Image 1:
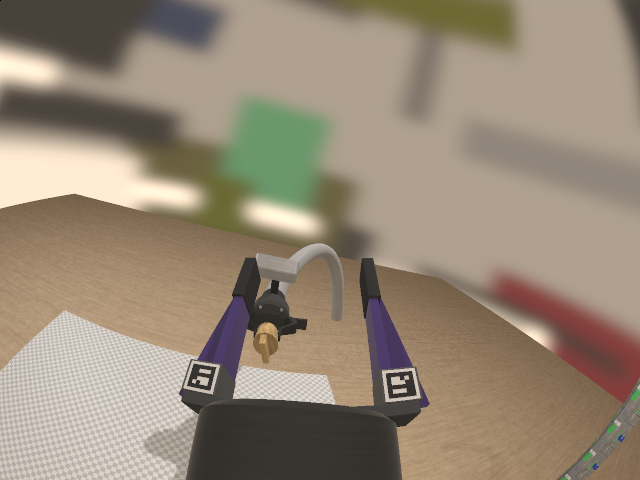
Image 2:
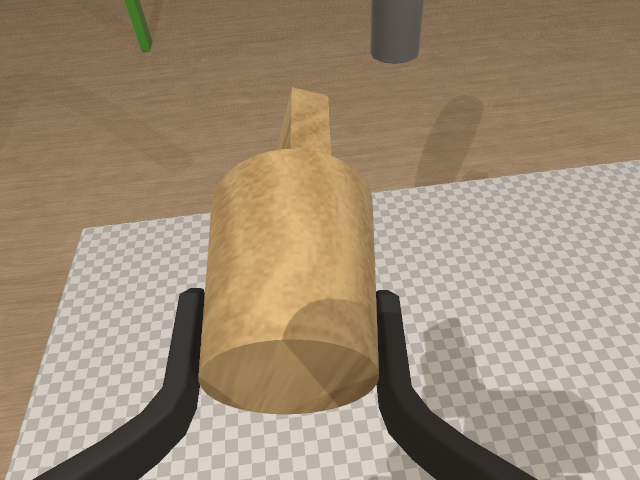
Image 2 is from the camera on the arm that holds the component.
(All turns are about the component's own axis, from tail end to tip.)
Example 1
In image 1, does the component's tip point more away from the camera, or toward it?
Toward

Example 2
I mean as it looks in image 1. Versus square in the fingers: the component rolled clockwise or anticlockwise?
Anticlockwise

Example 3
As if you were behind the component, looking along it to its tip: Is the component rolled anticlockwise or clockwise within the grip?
Clockwise

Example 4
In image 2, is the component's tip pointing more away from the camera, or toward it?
Away

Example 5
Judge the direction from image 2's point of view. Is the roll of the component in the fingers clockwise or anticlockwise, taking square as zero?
Clockwise
